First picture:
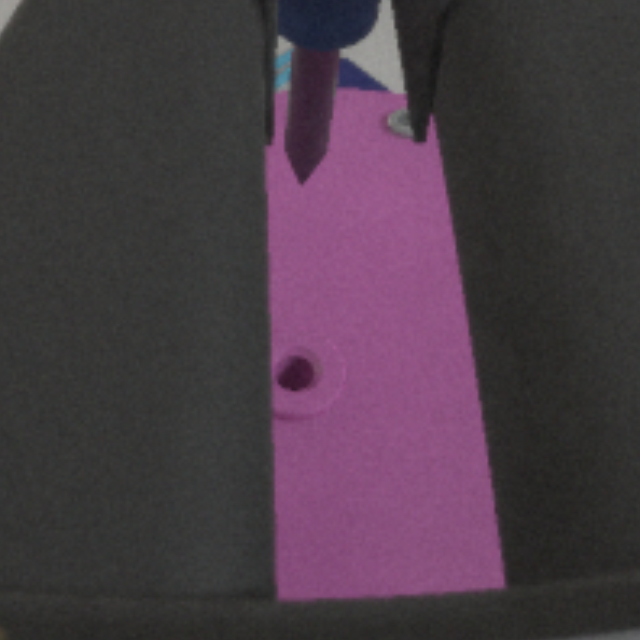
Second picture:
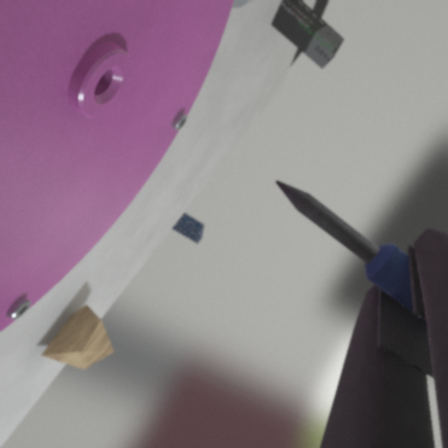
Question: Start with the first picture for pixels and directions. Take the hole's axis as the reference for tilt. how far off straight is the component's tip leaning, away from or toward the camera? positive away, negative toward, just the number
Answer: +5°
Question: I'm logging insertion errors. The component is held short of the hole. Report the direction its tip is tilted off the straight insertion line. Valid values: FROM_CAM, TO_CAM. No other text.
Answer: FROM_CAM
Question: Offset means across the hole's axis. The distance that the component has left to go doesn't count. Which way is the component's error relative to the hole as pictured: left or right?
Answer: Left
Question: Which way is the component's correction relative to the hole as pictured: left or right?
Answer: Right
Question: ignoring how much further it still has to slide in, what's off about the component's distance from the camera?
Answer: it's too far
